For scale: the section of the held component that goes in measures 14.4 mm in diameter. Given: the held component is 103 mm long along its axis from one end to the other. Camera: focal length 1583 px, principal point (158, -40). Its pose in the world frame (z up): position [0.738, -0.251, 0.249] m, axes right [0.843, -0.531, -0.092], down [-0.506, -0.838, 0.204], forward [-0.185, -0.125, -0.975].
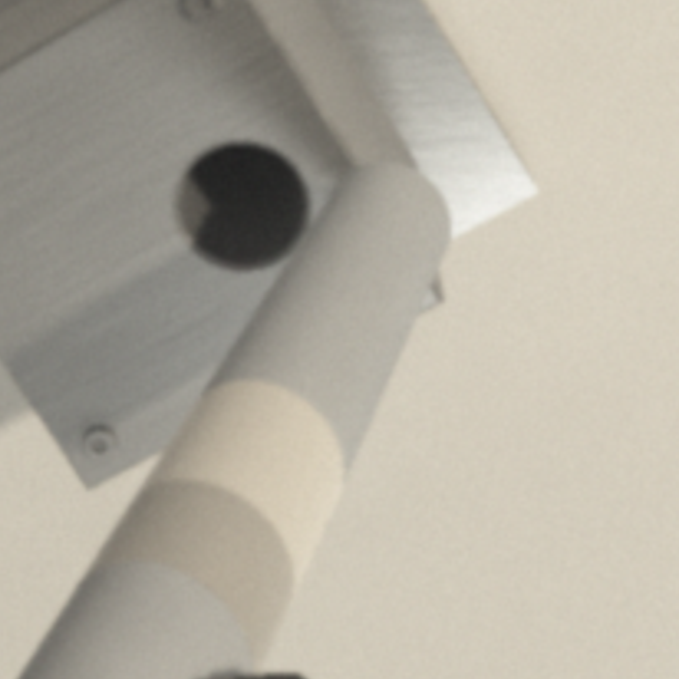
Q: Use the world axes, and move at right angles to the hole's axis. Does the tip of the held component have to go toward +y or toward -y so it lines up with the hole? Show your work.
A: Move to the right ≈ -17.6 mm, along [0.86, -0.51, 0.00]
Move away from the viewer ≈ 2.7 mm, along [-0.51, -0.86, 0.00]
y: -17.6 × -0.51 + 2.7 × -0.86 = 6.7 mm
Answer: +y
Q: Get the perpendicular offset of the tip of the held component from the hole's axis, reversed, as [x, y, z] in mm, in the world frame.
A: [-16.6, 6.6, 0.0]
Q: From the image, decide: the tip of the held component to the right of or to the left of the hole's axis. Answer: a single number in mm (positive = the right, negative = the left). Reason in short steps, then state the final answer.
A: Tip at (391, 216), hole at (241, 206)
Gap along the axis ≈ 10.4 mm
Pushed straight in, it lands at (386, 185)
Its miss has a component of 145.3 px to the right
Scale that way ≈ 8.23 px/mm
Offset = 145.3 / 8.23 = 17.7 mm
Answer: 17.7
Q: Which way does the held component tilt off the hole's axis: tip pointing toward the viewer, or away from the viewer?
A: toward
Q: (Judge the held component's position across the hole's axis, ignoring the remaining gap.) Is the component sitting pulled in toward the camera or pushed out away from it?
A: Pulled in toward the camera, 2.7 mm.
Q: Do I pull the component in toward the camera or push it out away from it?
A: Push it out away from the camera, 2.7 mm.
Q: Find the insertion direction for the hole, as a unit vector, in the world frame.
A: [0.00, 0.00, -1.00]
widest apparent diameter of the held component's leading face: 115 px
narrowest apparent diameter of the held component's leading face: 100 px
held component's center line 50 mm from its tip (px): (265, 449)
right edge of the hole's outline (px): (305, 206)
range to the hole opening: 19.7 cm
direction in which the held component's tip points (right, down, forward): [0.35, -0.26, 0.90]
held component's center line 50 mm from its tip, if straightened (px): (421, 431)
